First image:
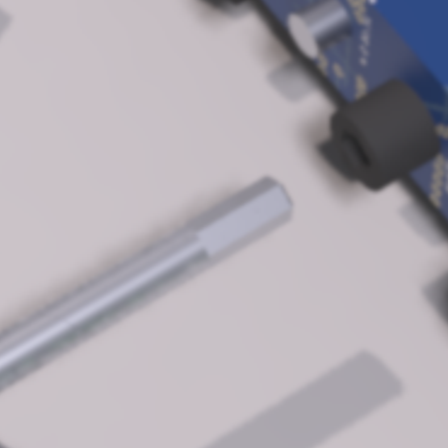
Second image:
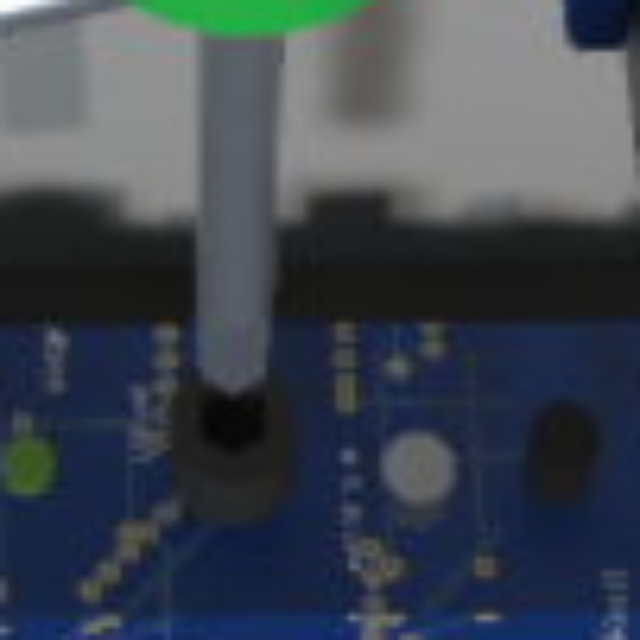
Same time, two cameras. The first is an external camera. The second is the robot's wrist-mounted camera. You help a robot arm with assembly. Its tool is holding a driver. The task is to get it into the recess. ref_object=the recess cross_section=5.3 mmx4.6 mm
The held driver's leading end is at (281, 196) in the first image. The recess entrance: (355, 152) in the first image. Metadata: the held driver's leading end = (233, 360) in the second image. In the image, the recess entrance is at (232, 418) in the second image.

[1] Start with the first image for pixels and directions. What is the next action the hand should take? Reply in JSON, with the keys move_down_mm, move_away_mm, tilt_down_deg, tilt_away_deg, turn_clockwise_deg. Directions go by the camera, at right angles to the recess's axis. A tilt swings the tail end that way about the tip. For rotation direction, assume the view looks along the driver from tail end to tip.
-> {"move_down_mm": 0.0, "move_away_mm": 0.0, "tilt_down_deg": 0, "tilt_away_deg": 0, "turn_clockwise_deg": 0}
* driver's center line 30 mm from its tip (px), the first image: (19, 350)
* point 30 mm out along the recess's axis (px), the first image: (98, 304)
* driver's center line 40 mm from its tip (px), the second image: (240, 46)
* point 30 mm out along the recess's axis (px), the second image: (236, 206)
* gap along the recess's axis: 8.9 mm
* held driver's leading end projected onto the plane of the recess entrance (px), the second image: (232, 418)
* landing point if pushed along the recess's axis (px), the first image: (355, 152)
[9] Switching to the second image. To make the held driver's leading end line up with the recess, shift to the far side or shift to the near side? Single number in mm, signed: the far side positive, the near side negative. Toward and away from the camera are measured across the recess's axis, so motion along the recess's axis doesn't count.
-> 0.0
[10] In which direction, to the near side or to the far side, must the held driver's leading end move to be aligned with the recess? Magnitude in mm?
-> 0.0 mm
